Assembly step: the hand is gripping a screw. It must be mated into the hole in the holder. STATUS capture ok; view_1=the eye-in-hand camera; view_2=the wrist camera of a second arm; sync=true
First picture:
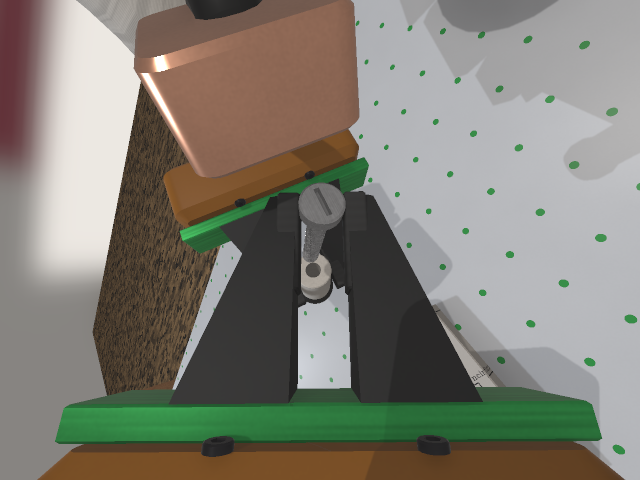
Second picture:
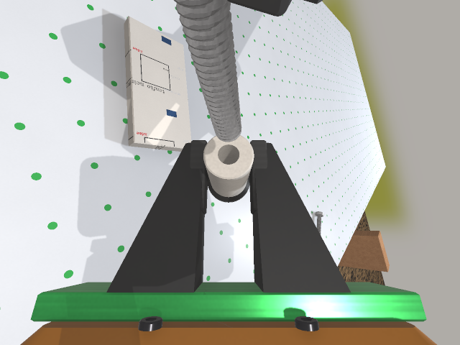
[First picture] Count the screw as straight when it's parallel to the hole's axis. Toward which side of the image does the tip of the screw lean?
Left
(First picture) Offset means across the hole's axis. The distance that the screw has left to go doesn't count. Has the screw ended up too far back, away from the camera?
Yes
